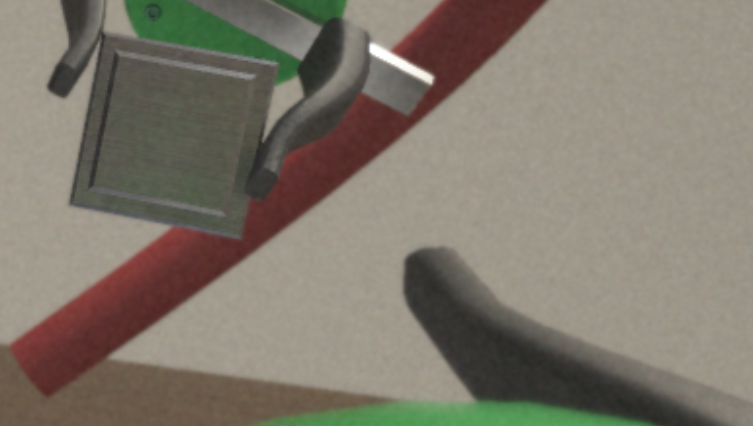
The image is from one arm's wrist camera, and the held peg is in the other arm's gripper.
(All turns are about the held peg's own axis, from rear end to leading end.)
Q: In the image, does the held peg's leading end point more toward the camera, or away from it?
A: toward
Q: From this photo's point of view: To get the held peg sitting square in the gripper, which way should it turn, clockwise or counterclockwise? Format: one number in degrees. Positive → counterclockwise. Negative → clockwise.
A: -16.7
